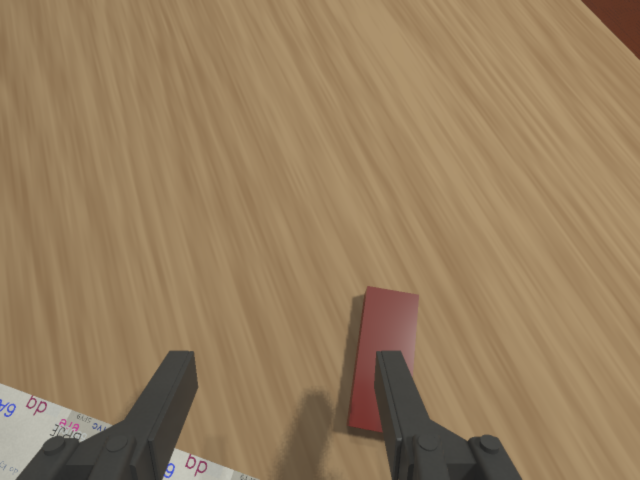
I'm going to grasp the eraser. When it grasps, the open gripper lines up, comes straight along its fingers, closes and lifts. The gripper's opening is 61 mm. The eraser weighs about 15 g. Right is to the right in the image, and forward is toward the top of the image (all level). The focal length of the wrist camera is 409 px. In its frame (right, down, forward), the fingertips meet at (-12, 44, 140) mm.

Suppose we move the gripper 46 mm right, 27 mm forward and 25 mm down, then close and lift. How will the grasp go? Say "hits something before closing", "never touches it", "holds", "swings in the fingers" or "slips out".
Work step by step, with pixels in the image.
Open fingertips: (329, 311) and (471, 311)
Their height above the table: 23 mm
Way in: clear.
Between the pads: nothing. They close 6 mm short of it.
Answer: never touches it
